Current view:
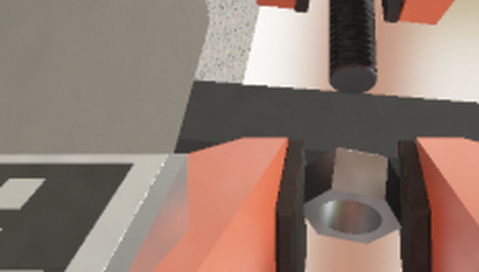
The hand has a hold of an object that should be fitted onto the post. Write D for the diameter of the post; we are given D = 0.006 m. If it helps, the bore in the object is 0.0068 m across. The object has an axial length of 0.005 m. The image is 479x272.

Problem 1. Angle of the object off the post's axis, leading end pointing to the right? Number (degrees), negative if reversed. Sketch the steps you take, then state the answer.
Leading end at [354, 174]
10 mm back along its center line: [345, 262]
If it were straight, that would be at [356, 264]
The difference has a component of 10.7 px to the left
At about 9.86 px/mm, that's 10.7 / 9.86 = 1.1 mm
Its back end leans asin(1.1 / 10) = 6° that way, so its leading end points to the right
=> 6
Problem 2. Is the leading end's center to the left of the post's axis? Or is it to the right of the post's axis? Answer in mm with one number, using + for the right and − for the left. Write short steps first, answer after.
Leading end at [354, 174], post at [352, 81]
Gap along the axis ≈ 11.3 mm
Pushed straight on, it lands at [353, 87]
Its miss has a component of 0.1 px to the right
Scale that way ≈ 8.44 px/mm
Offset = 0.1 / 8.44 = 0.0 mm
=> 0.0
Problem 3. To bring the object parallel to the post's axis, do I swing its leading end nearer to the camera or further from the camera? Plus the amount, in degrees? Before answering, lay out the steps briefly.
If it were straight, the object would be seen about 60° from end-on
It's seen about 59° from end-on
Its back end leans 60 - 59 = 1° nearer to the camera, so its leading end points further from the camera
=> 1° nearer
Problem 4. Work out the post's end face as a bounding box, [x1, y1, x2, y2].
[328, 66, 377, 95]
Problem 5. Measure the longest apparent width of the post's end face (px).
49
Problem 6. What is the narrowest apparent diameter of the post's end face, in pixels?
29
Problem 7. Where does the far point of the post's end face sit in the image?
[353, 95]
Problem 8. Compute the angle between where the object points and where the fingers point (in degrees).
39
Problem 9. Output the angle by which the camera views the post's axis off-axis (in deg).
54
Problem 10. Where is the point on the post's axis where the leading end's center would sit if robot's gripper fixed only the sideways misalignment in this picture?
[354, 168]
